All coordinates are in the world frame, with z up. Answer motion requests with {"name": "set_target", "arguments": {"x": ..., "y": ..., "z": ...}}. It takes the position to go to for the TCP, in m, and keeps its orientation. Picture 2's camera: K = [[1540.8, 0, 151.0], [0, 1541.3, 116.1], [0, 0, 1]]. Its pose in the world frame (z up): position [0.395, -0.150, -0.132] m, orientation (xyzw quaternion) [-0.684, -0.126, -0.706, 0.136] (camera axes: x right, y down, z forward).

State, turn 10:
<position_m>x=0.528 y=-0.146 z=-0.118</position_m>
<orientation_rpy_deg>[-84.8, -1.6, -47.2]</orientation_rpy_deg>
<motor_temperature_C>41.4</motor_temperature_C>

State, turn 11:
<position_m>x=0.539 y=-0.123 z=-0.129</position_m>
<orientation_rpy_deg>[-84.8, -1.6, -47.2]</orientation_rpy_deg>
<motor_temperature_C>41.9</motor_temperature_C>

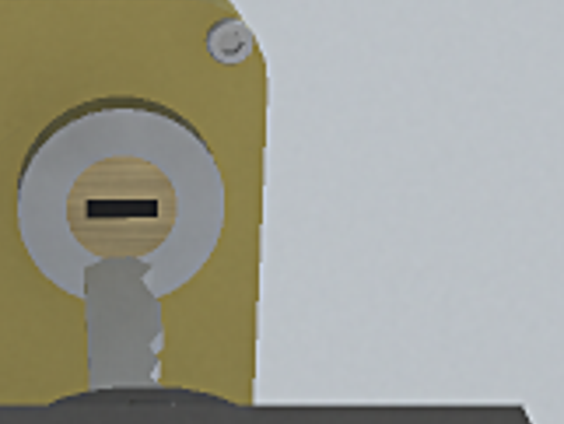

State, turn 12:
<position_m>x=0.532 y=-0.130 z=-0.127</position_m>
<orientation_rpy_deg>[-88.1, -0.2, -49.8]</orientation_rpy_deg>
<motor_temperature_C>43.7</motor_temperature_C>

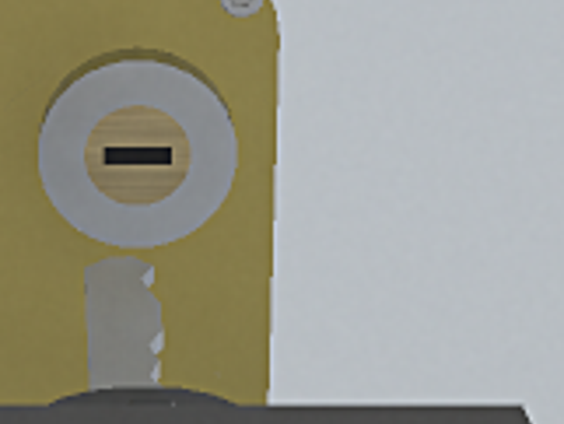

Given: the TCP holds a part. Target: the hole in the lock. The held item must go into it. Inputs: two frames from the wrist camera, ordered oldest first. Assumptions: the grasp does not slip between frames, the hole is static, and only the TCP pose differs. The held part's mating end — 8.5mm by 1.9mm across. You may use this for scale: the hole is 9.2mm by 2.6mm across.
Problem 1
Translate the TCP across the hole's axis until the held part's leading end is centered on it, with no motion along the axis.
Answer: {"name": "set_target", "arguments": {"x": 0.531, "y": -0.129, "z": -0.124}}
